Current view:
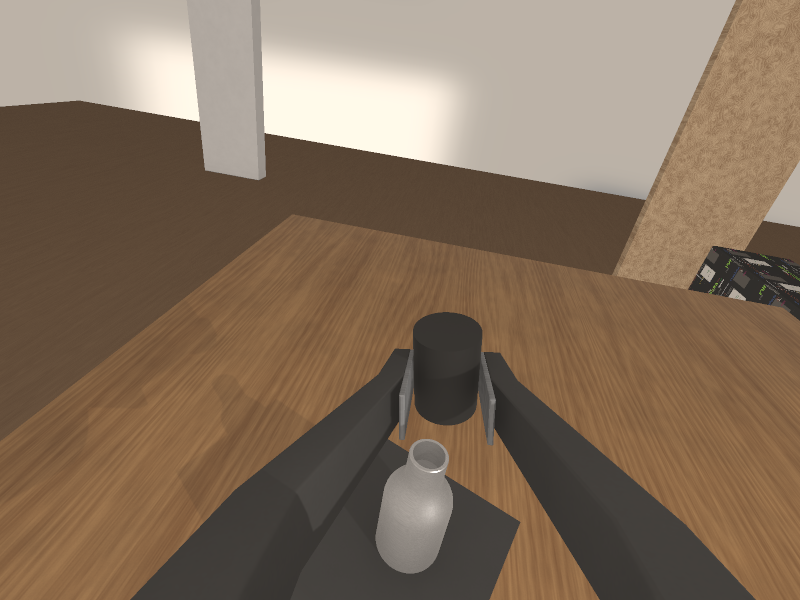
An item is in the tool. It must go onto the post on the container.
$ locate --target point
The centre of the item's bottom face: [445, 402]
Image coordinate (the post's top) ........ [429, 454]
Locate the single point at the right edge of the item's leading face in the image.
[476, 407]
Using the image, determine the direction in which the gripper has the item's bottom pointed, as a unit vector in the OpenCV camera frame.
[0.03, 0.86, 0.50]
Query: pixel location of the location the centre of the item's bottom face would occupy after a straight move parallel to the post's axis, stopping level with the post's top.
[431, 456]
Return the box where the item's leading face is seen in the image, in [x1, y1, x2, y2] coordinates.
[414, 381, 476, 426]
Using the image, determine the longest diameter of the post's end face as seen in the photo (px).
41
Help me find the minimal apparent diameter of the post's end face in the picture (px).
32
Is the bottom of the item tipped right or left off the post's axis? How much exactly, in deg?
9° right
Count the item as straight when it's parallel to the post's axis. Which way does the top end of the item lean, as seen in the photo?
Left
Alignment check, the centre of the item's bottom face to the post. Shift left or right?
Left
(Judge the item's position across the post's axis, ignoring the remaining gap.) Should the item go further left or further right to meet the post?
left
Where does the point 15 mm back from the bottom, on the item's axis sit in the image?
[446, 367]
